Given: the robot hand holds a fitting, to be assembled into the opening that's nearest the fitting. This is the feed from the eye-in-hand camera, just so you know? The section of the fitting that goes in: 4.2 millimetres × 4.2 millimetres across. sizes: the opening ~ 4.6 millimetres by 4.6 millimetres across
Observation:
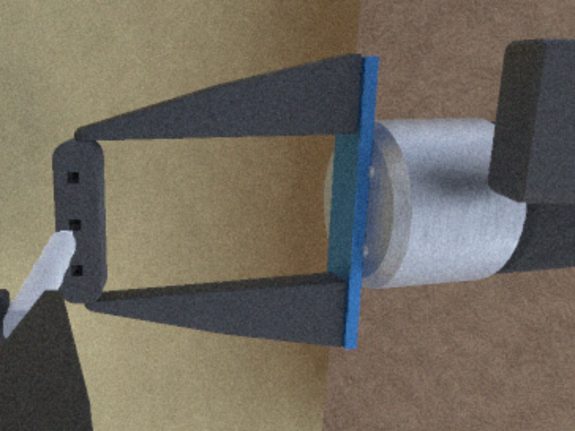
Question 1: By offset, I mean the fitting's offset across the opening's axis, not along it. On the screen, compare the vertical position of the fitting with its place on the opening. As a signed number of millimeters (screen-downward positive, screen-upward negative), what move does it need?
+1.1 mm
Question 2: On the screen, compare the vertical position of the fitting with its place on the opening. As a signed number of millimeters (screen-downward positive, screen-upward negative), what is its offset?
-1.1 mm
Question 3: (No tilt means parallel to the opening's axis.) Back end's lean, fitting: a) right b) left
a
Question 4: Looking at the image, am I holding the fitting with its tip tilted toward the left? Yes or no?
Yes
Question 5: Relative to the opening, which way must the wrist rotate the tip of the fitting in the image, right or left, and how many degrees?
Right, 4.4 degrees
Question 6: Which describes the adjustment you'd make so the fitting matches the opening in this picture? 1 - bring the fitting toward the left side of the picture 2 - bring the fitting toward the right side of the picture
1
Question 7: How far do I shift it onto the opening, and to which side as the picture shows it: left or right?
1.0 mm to the left
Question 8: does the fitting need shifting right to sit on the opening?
no
